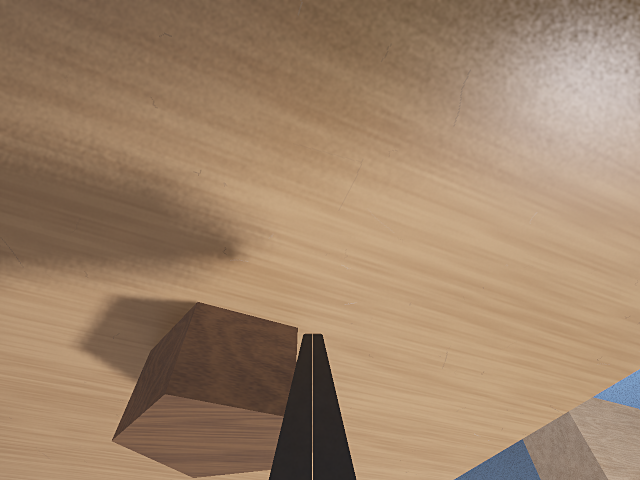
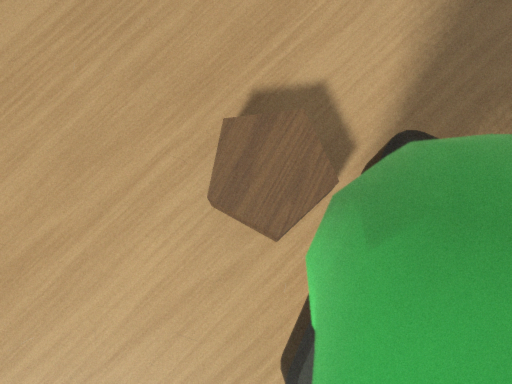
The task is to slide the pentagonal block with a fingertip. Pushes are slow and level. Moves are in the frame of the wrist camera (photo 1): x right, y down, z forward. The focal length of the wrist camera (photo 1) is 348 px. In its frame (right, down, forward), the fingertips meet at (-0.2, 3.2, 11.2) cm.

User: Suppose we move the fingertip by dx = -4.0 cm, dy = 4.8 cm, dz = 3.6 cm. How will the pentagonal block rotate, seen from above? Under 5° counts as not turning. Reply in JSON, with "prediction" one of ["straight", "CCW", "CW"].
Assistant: {"prediction": "straight"}

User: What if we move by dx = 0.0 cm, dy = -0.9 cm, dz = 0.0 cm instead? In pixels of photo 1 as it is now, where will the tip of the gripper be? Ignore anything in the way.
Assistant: (312, 312)

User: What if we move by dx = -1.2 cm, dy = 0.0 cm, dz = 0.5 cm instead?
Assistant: (278, 336)

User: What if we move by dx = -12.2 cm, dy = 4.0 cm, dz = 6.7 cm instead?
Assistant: (79, 379)

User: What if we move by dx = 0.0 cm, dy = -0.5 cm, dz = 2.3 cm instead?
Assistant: (314, 311)

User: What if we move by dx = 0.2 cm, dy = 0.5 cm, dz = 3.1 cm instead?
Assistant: (319, 330)

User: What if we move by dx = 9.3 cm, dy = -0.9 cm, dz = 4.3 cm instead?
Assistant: (523, 293)
